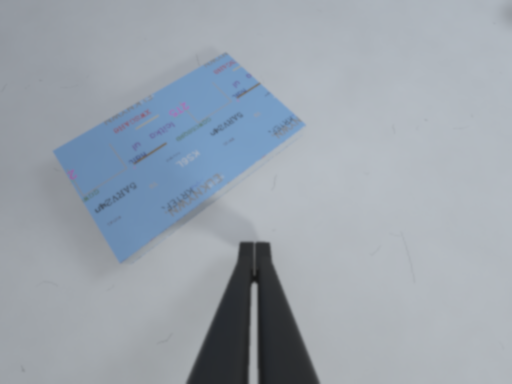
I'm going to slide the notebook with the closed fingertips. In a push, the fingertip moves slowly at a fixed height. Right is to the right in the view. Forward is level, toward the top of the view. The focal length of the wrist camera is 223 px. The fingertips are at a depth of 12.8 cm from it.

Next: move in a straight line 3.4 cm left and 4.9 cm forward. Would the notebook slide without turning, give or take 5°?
Yes

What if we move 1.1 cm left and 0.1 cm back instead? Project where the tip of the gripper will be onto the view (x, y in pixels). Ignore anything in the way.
(236, 249)

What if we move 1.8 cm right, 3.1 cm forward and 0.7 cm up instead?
(284, 193)
